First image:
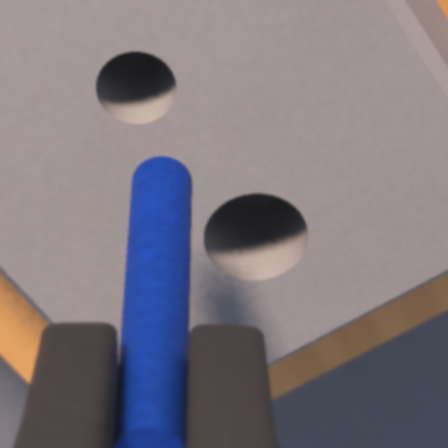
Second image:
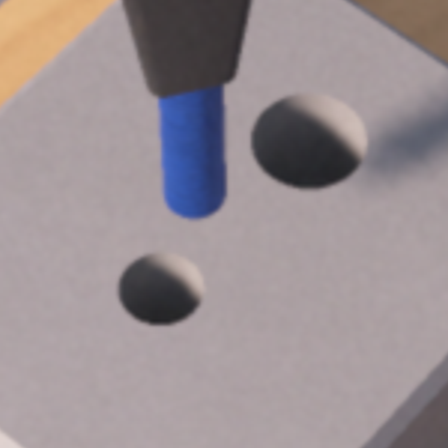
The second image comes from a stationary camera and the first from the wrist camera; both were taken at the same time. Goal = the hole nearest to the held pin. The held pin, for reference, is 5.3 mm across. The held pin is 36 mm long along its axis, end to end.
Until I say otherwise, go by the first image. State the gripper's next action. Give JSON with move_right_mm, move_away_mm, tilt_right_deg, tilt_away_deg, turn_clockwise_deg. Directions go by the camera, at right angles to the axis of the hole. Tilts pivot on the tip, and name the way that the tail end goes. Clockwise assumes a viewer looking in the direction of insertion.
{"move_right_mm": -2.5, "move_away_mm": -3.5, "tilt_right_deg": 1, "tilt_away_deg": 2, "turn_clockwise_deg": 0}
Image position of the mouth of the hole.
(136, 88)
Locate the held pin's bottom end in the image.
(162, 183)
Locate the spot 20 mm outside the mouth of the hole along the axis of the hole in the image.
(131, 217)
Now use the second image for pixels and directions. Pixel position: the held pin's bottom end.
(195, 192)
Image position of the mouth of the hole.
(161, 289)
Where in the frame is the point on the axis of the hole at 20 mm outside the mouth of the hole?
(159, 153)
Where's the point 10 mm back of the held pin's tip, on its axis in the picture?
(192, 124)
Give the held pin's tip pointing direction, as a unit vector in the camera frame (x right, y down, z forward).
[-0.01, 0.65, 0.76]
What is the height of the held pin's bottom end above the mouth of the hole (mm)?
9.7 mm
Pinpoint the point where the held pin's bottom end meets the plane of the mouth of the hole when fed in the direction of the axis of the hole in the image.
(194, 256)
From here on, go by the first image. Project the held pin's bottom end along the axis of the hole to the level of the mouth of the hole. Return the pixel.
(162, 123)
